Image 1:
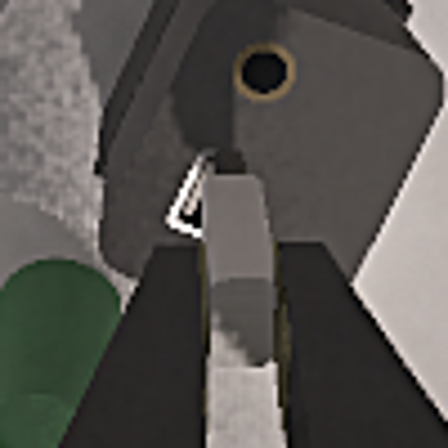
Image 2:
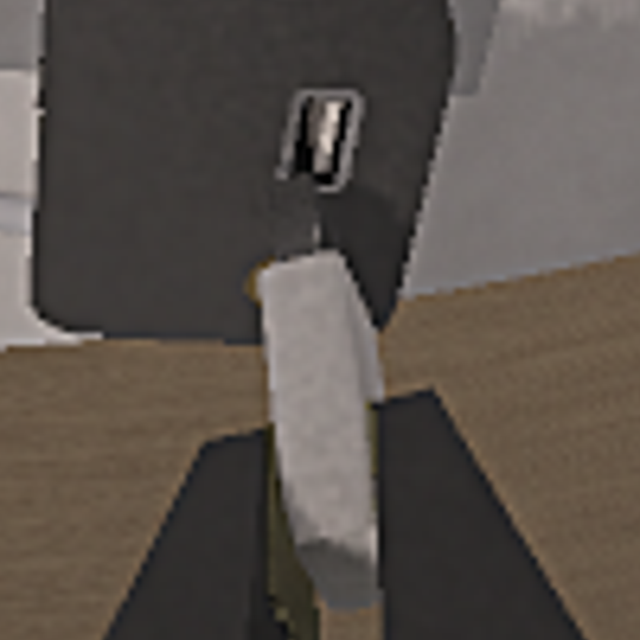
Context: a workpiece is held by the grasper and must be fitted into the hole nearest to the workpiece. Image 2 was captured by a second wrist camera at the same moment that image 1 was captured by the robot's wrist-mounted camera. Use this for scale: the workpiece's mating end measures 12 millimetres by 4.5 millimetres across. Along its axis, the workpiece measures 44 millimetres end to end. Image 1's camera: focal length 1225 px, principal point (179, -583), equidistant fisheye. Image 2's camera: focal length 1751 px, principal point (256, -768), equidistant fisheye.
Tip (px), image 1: (227, 186)
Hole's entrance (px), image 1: (205, 193)
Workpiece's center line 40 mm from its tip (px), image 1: (240, 308)
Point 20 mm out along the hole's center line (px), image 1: (210, 245)
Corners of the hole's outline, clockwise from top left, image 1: (206, 154), (236, 165), (203, 230), (173, 220)
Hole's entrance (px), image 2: (319, 142)
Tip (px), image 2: (304, 214)
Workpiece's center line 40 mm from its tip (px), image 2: (349, 535)
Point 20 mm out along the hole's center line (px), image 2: (338, 284)
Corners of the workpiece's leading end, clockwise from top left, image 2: (265, 181), (310, 169), (342, 246), (299, 257)
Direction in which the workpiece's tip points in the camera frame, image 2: [-0.07, -0.22, 0.97]
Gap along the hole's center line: 0.0063 m
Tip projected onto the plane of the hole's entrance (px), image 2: (300, 172)
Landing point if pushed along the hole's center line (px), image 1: (225, 171)
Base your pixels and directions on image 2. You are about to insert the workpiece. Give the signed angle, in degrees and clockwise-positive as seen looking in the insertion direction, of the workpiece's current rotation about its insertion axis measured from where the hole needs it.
-23°
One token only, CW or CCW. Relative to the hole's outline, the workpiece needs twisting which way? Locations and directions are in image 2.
CW
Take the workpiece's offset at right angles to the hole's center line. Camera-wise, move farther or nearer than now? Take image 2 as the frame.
Nearer
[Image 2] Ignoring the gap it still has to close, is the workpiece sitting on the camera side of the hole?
No
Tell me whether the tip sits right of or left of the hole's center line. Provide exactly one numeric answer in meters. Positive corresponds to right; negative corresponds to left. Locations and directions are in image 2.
-0.0023
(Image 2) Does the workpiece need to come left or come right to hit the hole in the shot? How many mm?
Right, 2.3 mm
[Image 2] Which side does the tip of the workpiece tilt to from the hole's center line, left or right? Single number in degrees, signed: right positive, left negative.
-1
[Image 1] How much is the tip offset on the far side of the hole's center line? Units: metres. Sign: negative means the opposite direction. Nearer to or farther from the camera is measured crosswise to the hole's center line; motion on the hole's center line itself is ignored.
-0.0032
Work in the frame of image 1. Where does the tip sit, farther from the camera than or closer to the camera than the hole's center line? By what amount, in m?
Closer, 0.0032 m
